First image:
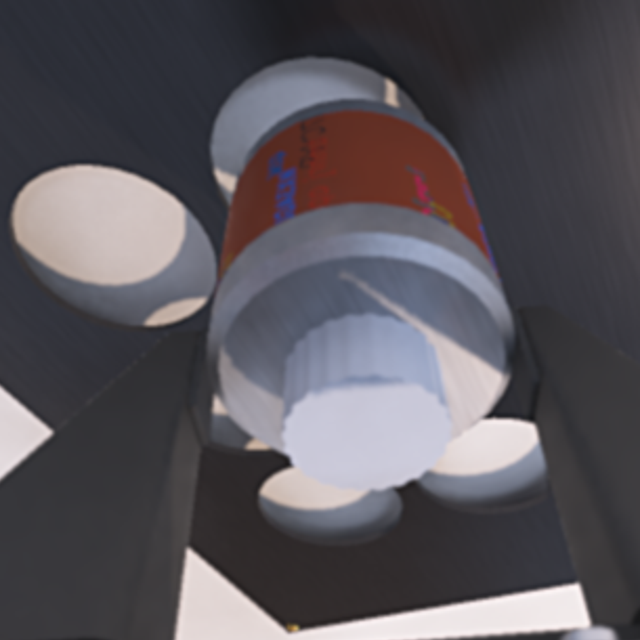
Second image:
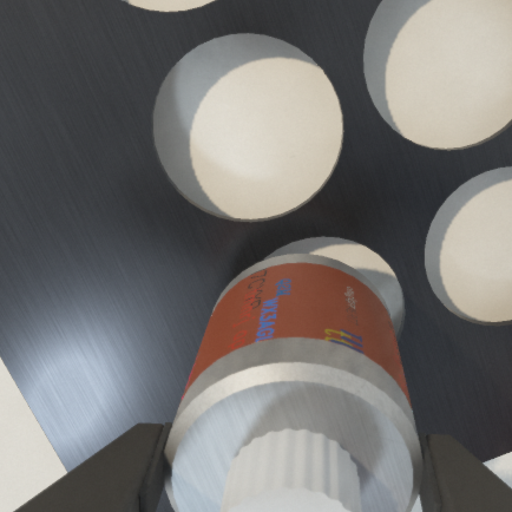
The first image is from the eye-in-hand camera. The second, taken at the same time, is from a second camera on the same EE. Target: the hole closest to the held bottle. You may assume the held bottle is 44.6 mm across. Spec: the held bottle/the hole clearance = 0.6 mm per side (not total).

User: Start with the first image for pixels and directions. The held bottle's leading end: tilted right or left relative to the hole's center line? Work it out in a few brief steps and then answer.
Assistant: Leading end at (351,209)
50 mm back along its center line: (364,390)
If it were straight, that would be at (329,404)
The difference has a component of 31.4 px right
At about 7.07 px/mm, that's 31.4 / 7.07 = 4.4 mm
Its tail end leans asin(4.4 / 50) = 5° that way, so its leading end points left
Answer: Left

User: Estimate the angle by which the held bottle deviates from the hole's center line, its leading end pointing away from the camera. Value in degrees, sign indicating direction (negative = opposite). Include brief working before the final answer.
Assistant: If it were straight, the held bottle would be seen about 33° from end-on
It's seen about 30° from end-on
Its tail end leans 33 - 30 = 3° closer to the camera, so its leading end points farther from the camera
Answer: 3

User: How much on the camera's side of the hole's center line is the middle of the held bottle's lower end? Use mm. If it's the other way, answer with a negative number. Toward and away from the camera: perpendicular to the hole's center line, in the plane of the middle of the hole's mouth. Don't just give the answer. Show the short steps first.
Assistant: The first image: leading end at (351,209), hole at (323,172)
The second image: leading end at (301,333), hole at (321,317)
Let g be the gap along the axis, d the offset away from the first image's camera, and s the offset to the right in the first image
s ≈ 6.3 mm
In the first image it looks 5.9 mm out along the axis: 0.51 g + 0.86 d - 0.04 s = 5.9
In the second image it looks 2.6 mm out along the axis: 0.47 g - 0.79 d - 0.39 s = 2.6
Solving: g = 11.4 mm, d = 0.4 mm
Answer: -0.4
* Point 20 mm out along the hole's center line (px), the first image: (314,229)
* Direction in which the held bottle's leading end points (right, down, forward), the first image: [-0.05, -0.67, 0.74]
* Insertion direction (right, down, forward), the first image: [0.05, -0.71, 0.71]
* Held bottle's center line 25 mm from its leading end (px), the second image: (298,399)
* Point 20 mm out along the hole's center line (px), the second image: (330,358)
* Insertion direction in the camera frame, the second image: [-0.13, -0.25, 0.96]
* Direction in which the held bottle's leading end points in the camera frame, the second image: [-0.02, -0.30, 0.95]
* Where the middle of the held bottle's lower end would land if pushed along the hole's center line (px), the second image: (298,312)
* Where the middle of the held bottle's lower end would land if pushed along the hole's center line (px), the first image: (354,178)
